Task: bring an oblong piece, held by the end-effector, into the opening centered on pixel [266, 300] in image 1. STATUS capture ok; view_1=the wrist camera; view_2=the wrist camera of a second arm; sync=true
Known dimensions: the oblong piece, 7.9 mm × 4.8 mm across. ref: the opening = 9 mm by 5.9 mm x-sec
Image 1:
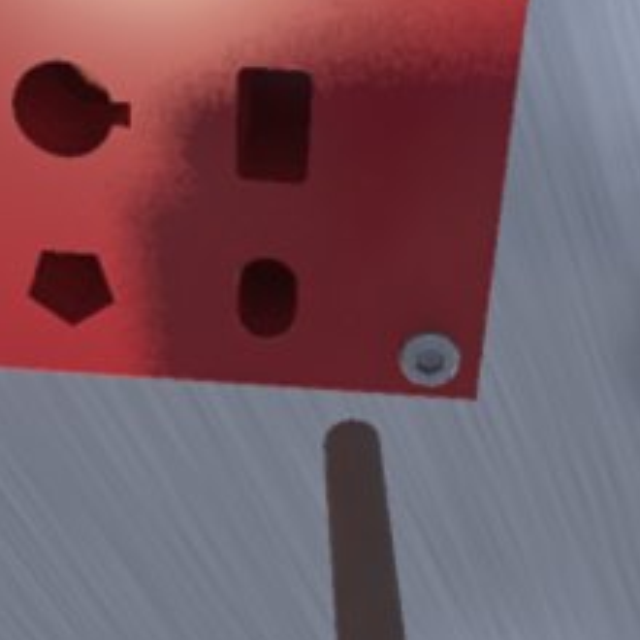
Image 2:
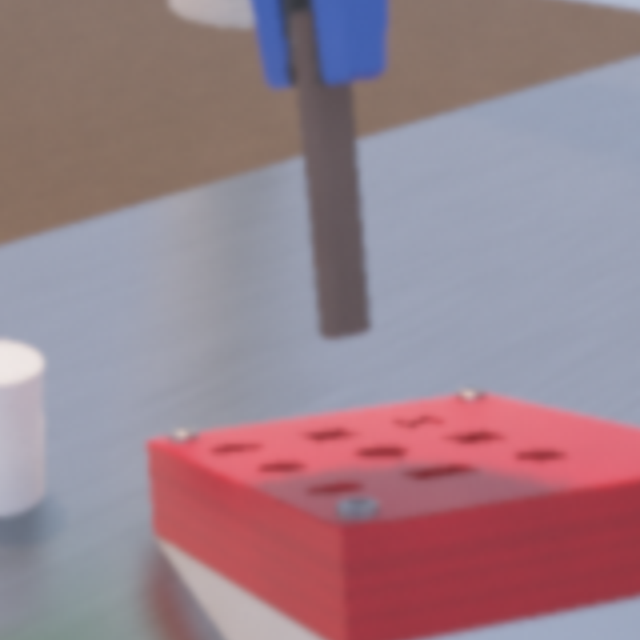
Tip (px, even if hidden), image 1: (351, 452)
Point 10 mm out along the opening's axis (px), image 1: (258, 347)
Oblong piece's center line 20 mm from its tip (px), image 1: (368, 621)
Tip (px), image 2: (345, 334)
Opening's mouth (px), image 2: (335, 488)
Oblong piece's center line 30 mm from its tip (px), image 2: (327, 122)
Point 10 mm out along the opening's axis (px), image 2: (331, 424)
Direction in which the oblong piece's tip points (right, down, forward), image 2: [0.12, 0.94, 0.30]
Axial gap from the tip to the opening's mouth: 24.6 mm
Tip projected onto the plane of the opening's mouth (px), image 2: (354, 501)
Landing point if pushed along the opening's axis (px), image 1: (357, 320)
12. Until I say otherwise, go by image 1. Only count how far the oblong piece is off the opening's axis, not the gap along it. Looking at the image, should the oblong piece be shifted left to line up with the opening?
Yes
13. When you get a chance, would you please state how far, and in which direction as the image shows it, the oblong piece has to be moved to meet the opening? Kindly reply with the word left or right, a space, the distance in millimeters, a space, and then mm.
left 9.3 mm
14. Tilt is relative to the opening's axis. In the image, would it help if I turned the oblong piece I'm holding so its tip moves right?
Yes
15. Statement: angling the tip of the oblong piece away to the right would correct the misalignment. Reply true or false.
true
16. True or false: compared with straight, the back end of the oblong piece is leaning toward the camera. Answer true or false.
false
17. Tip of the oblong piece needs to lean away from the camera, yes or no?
Yes
